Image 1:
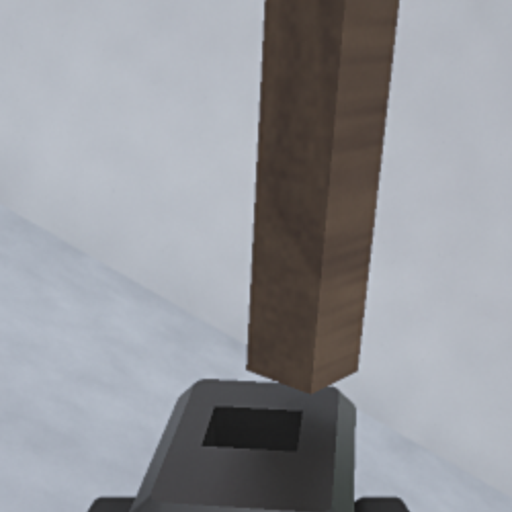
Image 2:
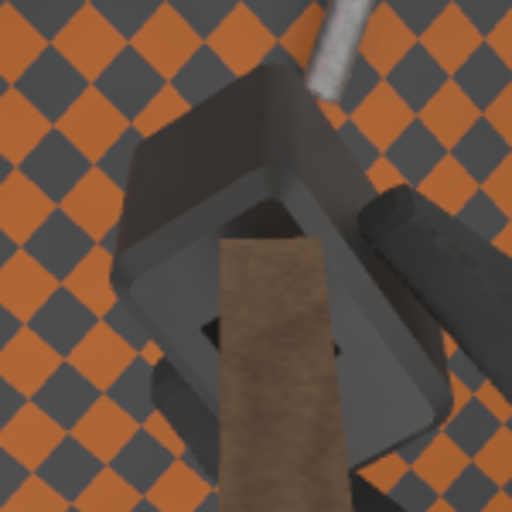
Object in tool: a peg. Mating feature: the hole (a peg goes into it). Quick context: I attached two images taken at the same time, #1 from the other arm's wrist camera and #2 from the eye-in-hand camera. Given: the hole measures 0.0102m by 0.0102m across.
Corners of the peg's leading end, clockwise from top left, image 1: (245, 370), (294, 349), (357, 371), (310, 394)
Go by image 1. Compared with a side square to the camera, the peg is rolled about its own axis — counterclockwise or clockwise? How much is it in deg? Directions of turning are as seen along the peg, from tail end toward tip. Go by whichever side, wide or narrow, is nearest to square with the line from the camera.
Clockwise, 35°
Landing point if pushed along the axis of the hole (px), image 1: (300, 403)
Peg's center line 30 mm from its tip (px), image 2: (280, 459)
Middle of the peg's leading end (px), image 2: (271, 283)
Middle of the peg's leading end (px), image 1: (302, 371)
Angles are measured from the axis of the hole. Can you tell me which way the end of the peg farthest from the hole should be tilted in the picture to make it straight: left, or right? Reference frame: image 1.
Left
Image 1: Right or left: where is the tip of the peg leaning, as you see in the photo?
left
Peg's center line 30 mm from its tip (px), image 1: (325, 90)
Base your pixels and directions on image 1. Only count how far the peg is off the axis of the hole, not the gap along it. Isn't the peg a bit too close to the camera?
No
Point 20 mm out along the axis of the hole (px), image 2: (270, 454)
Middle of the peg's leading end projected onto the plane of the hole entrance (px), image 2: (271, 263)
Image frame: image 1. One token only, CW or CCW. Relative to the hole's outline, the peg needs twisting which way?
CCW
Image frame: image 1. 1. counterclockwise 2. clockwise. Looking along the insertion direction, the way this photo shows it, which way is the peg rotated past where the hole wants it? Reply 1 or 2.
2
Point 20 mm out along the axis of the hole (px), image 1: (257, 248)
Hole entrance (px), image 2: (271, 340)
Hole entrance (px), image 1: (254, 427)
